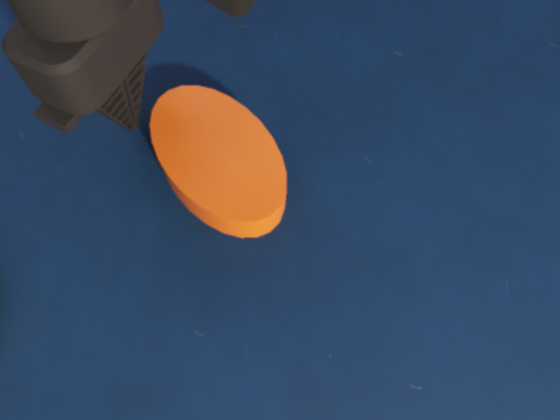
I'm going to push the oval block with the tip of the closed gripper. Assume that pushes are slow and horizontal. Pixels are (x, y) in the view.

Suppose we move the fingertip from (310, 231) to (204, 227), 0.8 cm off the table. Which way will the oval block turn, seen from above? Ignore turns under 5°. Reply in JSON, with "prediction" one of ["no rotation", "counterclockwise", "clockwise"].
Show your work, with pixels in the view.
In the view, it goes mostly left.
The center of mass is at (218, 158).
The push's line passes below the center of mass.
Pushing left, below the center of mass, turns it clockwise.
Answer: {"prediction": "clockwise"}
